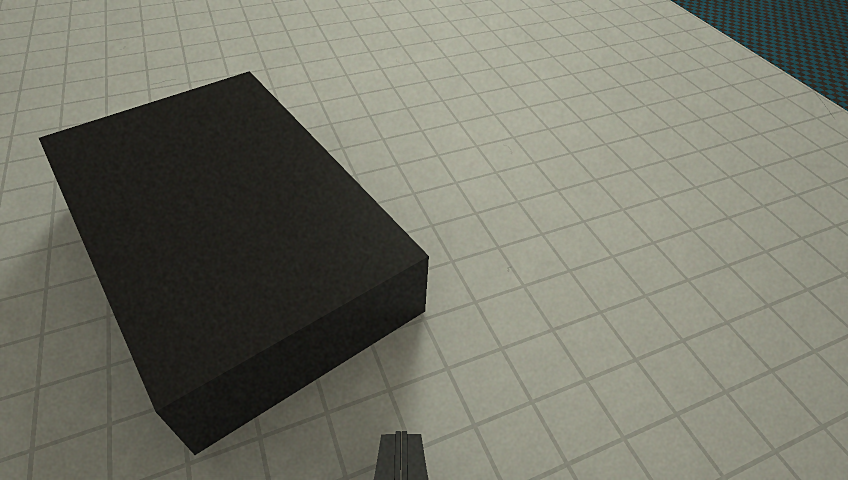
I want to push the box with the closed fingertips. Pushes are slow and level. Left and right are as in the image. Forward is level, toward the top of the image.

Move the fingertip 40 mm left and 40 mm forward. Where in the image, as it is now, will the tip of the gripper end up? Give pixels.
(274, 314)

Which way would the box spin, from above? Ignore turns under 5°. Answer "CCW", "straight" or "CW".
straight
